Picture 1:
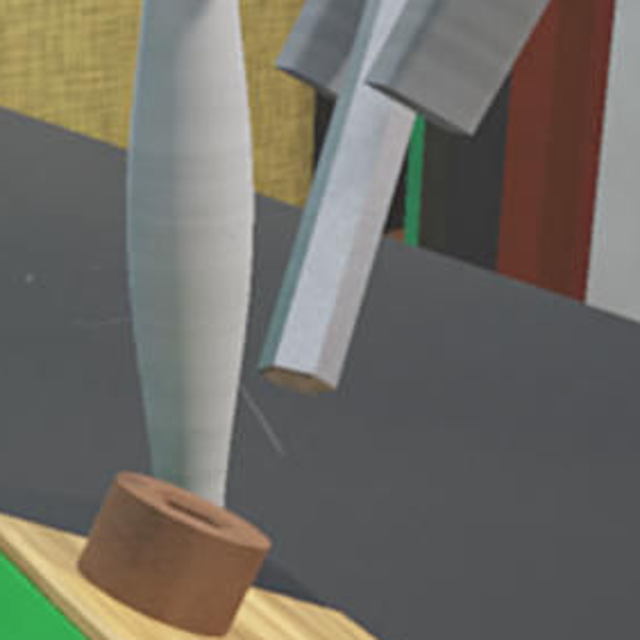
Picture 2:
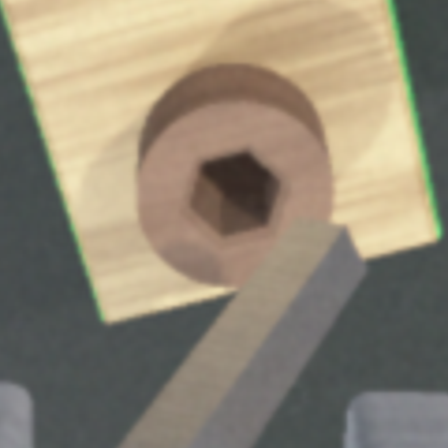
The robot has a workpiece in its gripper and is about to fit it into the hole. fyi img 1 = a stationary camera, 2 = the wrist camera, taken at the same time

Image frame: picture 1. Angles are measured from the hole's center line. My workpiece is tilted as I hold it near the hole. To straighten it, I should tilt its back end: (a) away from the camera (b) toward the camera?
b
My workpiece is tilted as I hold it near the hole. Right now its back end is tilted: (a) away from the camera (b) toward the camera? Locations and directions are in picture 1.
a
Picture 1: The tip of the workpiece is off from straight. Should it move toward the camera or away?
away
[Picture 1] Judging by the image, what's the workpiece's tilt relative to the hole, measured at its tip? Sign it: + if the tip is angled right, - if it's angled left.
8°
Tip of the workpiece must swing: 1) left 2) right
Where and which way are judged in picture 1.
1
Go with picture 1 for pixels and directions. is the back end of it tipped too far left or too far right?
left
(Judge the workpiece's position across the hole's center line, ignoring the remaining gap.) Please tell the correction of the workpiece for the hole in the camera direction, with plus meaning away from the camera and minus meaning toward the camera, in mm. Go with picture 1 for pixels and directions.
+6 mm
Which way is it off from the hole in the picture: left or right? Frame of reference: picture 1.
Right
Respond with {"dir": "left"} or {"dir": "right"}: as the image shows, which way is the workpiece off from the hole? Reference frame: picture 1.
{"dir": "right"}
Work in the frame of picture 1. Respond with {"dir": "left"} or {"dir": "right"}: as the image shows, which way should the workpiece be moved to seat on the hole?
{"dir": "left"}
